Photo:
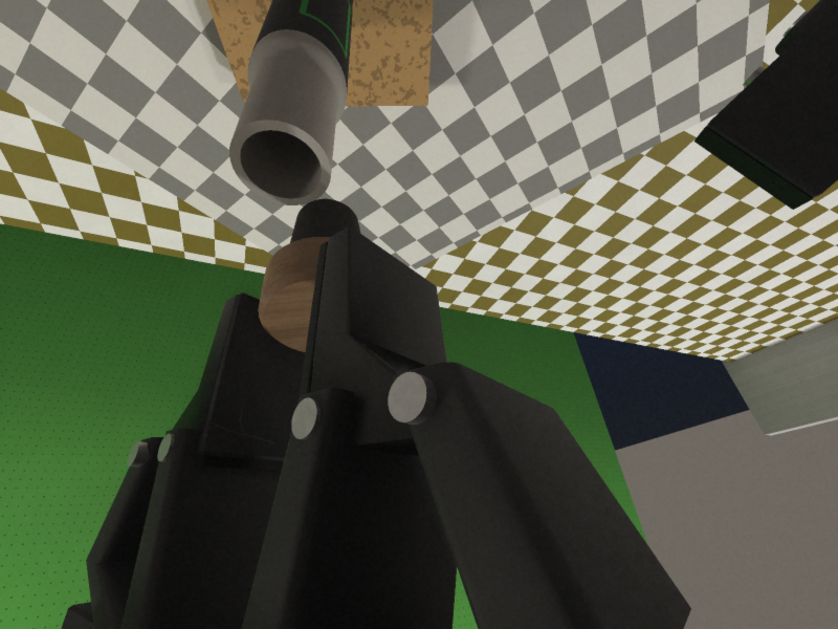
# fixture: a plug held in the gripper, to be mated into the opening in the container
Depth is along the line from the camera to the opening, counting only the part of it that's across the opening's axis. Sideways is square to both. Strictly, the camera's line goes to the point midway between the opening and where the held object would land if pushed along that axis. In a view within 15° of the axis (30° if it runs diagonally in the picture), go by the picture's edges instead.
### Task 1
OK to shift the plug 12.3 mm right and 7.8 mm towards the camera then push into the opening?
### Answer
No. That move goes the wrong way. Swing the plug's tail end 8° away from the camera, pivoting on its tip. Shift the plug 12.3 mm left and 7.8 mm towards the camera. Then guide it straight in.
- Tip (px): (328, 226)
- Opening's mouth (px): (282, 167)
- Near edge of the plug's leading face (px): (333, 199)
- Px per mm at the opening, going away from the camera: 3.6
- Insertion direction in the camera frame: [-0.07, -0.84, 0.54]
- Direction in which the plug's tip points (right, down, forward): [-0.15, -0.76, 0.64]

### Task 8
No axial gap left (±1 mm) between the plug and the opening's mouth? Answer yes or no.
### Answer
No
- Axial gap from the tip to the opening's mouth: 7.8 mm
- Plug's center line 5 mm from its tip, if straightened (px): (326, 240)
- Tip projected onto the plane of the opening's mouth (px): (330, 205)
